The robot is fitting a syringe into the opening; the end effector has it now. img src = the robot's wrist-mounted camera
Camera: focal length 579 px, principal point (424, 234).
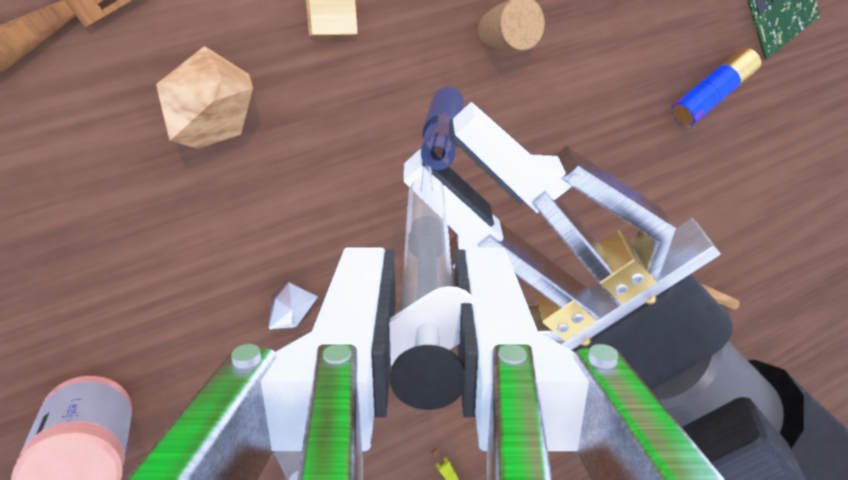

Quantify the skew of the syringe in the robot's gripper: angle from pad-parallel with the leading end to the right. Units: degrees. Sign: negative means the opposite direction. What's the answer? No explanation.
0
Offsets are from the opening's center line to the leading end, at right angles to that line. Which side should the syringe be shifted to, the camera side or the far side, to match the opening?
The camera side, 4 mm.
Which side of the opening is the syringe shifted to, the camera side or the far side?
The far side, 4 mm.
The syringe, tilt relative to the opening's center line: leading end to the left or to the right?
left
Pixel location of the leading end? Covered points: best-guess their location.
(426, 170)
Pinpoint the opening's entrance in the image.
(437, 153)
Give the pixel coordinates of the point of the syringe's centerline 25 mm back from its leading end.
(426, 197)
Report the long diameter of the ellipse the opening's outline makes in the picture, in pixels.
16 px
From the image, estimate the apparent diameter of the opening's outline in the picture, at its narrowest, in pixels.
15 px
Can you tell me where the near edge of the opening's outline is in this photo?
(439, 146)
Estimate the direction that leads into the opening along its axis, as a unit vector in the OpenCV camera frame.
[0.08, -0.44, 0.89]
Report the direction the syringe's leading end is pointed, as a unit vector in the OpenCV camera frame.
[0.00, -0.44, 0.90]
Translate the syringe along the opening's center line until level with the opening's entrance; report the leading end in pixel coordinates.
(428, 163)
